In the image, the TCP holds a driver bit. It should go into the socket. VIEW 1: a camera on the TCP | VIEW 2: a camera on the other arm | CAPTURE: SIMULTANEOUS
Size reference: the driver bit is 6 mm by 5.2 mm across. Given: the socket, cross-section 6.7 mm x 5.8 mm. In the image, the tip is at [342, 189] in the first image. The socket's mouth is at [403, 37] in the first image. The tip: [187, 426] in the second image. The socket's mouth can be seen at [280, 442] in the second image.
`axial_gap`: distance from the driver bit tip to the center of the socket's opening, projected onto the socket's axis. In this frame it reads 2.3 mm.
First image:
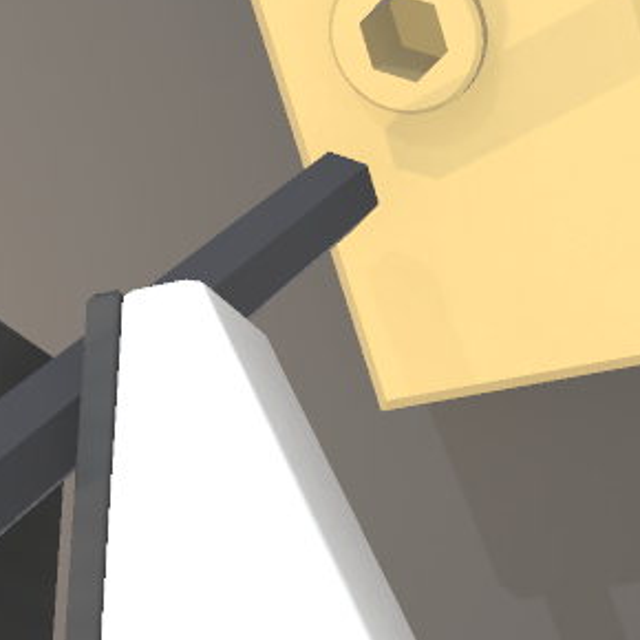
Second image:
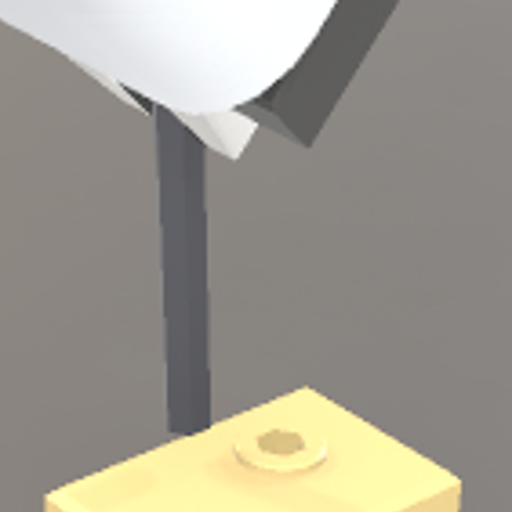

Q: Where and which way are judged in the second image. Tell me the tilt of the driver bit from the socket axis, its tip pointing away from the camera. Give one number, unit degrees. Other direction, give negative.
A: -2
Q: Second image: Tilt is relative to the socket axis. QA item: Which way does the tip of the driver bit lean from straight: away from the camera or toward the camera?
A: The tip leans 2° toward the camera.
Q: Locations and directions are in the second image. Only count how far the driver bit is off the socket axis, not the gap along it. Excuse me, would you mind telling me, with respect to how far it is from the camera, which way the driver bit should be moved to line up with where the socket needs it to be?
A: Farther from the camera
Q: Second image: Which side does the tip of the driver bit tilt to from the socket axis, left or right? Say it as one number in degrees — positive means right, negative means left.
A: 2
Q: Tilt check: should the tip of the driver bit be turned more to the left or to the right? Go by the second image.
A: left
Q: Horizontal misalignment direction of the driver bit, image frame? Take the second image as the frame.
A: left
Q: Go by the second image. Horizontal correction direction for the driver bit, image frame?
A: right
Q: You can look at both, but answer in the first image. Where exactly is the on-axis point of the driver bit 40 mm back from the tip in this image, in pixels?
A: [76, 405]
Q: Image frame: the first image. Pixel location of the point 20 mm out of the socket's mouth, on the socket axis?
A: [309, 109]
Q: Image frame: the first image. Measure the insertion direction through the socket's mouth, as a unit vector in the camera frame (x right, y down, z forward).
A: [0.27, -0.37, 0.89]
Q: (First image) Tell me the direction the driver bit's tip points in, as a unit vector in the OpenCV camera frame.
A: [0.32, -0.38, 0.87]
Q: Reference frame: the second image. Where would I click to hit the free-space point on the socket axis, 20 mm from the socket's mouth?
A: [287, 286]
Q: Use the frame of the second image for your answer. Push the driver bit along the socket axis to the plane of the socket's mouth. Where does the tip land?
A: [187, 443]
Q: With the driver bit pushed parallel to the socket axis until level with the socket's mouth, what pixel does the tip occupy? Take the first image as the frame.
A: [352, 180]
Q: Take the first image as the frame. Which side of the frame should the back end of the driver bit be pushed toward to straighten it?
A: Right
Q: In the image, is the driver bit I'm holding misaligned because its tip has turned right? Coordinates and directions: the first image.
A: Yes
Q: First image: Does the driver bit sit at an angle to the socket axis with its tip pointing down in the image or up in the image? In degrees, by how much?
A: Up, 1 deg
